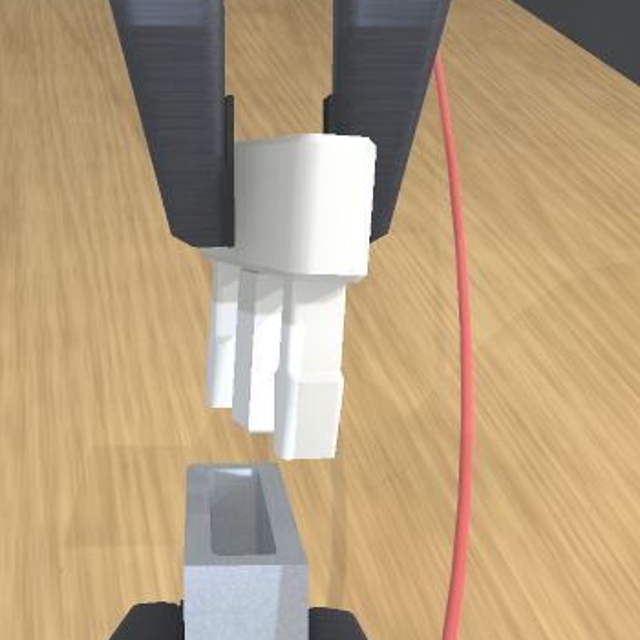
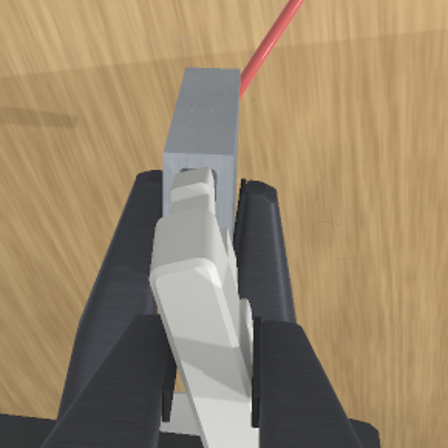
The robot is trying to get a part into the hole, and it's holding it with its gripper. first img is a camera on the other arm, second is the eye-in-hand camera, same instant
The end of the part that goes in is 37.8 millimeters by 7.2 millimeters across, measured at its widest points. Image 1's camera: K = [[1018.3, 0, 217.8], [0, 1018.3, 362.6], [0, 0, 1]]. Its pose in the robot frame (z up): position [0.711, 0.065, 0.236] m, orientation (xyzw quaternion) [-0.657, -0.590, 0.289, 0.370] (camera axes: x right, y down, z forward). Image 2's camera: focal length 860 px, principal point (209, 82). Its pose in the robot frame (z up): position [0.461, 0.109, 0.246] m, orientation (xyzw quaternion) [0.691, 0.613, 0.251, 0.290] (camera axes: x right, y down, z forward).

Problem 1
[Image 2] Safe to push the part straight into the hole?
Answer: No. Swing the part's back end 3 degrees left, pivoting on its leading end. Turn it 16 degrees clockwise, as seen from its back end. Shift the part 3.3 mm left and 7.3 mm away from the camera. Then guide it straight in.
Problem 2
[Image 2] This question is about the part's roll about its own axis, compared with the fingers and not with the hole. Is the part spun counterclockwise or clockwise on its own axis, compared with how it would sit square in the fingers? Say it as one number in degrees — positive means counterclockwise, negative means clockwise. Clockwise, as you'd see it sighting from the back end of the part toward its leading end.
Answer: 16
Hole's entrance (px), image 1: (238, 506)
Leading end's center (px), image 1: (264, 427)
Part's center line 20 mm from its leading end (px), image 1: (272, 284)
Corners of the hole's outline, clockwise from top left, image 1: (208, 469), (258, 468), (277, 554), (211, 555)
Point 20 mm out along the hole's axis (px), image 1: (237, 358)
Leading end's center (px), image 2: (213, 245)
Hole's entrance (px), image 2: (196, 251)
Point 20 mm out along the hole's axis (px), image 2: (188, 307)
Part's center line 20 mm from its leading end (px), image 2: (214, 306)
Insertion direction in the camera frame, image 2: [0.06, -0.34, 0.94]
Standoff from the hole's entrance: 9.2 mm
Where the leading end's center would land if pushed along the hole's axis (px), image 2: (216, 222)
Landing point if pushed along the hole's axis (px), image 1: (264, 491)
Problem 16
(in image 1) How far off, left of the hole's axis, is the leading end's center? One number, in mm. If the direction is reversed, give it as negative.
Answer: -3.6
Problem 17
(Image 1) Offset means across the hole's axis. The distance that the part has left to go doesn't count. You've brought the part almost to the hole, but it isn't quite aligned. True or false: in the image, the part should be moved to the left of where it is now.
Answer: True
